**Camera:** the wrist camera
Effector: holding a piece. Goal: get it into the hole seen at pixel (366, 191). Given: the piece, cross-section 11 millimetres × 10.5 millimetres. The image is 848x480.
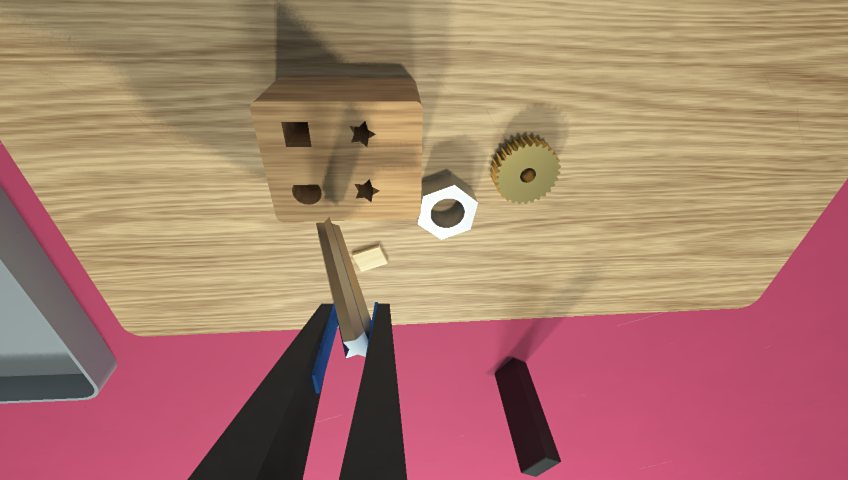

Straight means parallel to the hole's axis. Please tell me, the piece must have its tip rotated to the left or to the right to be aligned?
To the right.

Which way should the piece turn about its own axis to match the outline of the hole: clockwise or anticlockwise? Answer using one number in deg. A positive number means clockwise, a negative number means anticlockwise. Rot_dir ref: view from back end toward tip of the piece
0

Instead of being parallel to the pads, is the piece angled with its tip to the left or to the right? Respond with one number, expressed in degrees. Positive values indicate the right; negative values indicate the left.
-20

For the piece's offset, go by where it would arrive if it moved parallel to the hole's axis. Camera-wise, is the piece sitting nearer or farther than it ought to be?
farther

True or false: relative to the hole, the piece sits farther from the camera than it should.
True

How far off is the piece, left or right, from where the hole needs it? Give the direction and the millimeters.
15 mm left

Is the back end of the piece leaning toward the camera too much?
Yes

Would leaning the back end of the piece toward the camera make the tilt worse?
Yes
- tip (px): (326,227)
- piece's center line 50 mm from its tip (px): (344,290)
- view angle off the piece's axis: 28°
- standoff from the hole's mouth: 8 mm
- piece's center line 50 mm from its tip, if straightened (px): (309,303)
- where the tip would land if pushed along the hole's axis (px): (329,218)
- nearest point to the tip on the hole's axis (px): (365,199)
